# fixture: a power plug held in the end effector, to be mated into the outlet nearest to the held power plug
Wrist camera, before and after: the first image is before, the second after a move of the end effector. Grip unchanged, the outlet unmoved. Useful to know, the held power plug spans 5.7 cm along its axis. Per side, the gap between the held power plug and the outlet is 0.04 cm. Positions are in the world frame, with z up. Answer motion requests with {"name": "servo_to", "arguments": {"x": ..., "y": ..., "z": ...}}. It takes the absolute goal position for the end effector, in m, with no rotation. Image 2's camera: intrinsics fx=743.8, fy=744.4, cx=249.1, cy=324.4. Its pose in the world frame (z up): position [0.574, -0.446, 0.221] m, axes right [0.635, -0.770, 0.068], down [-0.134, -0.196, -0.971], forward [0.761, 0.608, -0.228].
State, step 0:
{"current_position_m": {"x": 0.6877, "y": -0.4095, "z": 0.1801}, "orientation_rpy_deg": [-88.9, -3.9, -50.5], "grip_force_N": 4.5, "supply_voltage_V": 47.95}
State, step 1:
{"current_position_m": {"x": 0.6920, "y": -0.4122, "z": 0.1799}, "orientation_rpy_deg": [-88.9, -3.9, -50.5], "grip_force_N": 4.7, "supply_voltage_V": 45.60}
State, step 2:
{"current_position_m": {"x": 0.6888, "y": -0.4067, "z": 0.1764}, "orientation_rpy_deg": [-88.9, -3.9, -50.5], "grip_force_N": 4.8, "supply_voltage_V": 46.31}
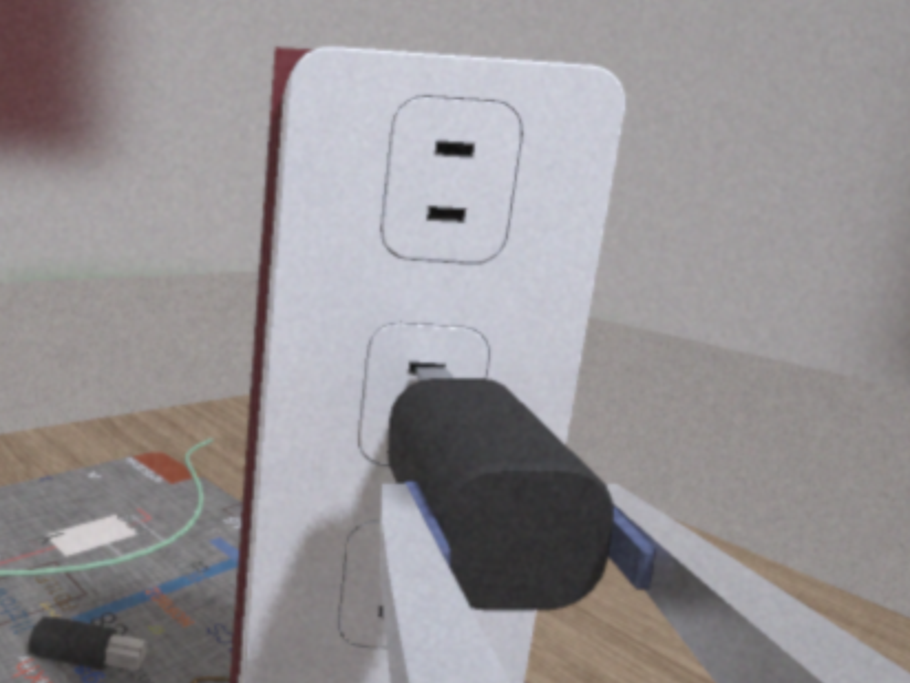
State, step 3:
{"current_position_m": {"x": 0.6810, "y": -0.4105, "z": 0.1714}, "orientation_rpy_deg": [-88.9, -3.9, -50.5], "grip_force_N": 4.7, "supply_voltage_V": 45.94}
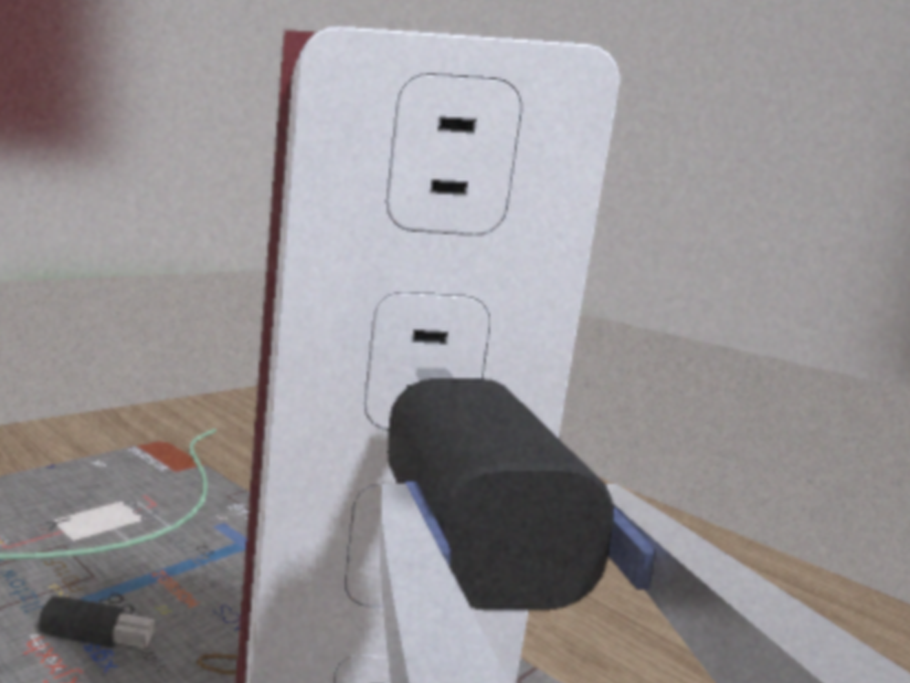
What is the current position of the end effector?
{"x": 0.6810, "y": -0.4105, "z": 0.1714}
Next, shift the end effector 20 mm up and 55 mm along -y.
{"name": "servo_to", "arguments": {"x": 0.6810, "y": -0.4655, "z": 0.1914}}
